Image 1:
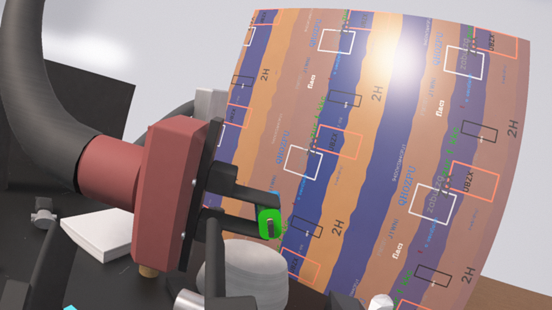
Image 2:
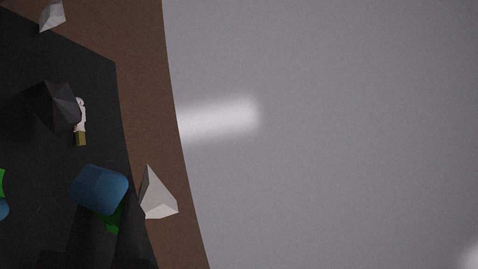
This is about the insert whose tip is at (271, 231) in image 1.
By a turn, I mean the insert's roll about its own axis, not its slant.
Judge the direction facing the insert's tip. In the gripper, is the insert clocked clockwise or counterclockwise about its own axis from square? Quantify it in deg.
Counterclockwise, 20 degrees
